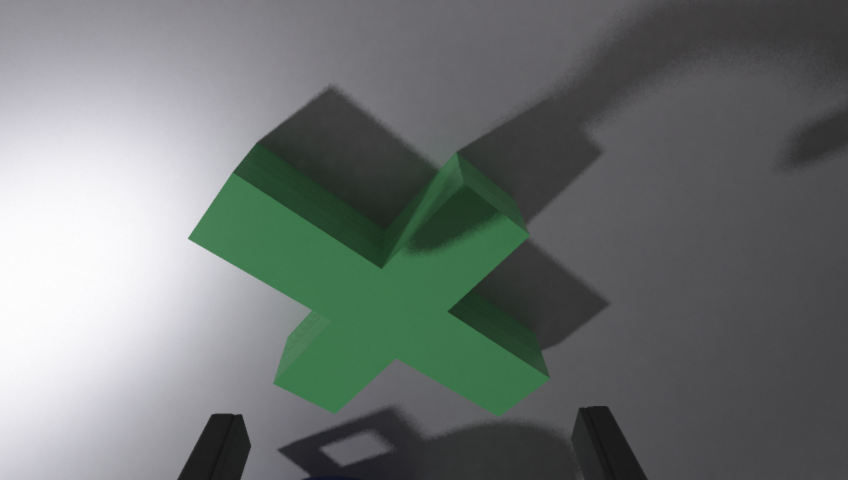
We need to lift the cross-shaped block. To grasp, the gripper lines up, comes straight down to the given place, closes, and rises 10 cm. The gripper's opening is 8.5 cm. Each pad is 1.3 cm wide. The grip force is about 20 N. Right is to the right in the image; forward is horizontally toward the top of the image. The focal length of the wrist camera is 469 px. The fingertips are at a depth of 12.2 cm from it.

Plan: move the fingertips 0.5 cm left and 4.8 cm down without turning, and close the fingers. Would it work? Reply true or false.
true

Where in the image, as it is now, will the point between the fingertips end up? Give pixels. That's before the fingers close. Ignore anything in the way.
(397, 309)

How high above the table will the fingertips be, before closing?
2.2 cm
